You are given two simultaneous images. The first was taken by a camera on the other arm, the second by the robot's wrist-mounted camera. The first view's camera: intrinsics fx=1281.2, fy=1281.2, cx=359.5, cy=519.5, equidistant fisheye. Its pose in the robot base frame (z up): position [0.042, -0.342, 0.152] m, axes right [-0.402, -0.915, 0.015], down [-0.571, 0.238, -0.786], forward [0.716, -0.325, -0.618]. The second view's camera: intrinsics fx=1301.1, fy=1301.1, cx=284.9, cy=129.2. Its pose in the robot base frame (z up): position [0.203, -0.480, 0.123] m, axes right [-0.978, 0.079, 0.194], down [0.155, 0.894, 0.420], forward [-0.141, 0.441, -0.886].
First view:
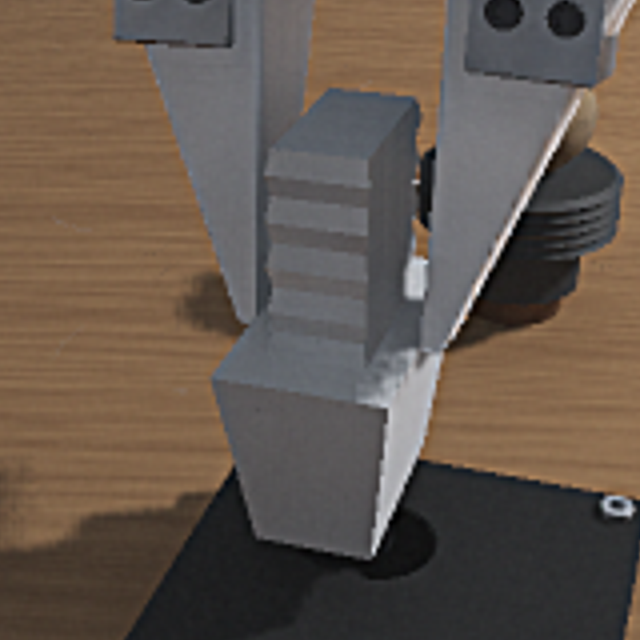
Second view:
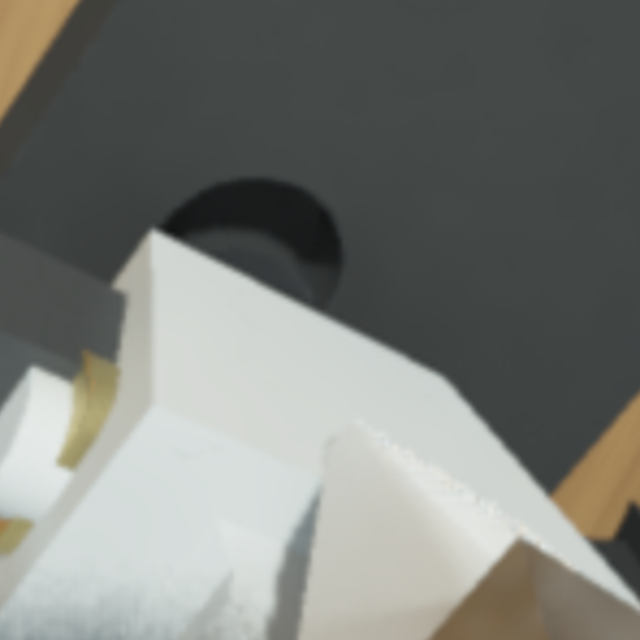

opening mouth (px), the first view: (376, 539)
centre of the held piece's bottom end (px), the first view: (343, 538)
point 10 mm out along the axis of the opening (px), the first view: (378, 491)
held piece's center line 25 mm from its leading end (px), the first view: (344, 412)
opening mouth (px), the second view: (246, 272)
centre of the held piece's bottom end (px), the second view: (228, 321)
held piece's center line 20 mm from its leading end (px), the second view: (265, 452)
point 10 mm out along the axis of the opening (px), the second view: (265, 330)
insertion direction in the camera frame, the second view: [-0.19, -0.42, 0.89]
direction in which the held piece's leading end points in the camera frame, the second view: [-0.19, -0.42, 0.89]
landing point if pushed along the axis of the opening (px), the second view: (228, 320)
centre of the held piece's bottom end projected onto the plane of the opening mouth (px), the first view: (343, 539)
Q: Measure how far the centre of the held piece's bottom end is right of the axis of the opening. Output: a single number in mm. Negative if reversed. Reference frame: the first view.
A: -6
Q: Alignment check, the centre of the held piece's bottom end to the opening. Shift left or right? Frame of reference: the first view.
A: right
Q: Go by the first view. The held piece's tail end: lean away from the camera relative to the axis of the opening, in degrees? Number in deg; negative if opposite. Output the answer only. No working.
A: 0
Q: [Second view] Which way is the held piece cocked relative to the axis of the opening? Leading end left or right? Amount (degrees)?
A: 0°
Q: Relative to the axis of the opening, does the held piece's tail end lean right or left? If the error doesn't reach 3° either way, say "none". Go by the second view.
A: none
